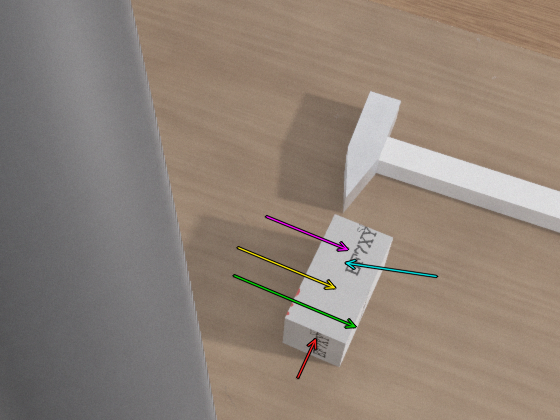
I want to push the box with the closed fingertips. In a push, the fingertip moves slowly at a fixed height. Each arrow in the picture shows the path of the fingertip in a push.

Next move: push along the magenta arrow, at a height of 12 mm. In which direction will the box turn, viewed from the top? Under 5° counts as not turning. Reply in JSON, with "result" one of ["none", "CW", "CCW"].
{"result": "CW"}

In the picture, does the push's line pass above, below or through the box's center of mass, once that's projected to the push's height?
Above it

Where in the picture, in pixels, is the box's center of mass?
(337, 290)

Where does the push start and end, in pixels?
From (266, 216) to (347, 249)
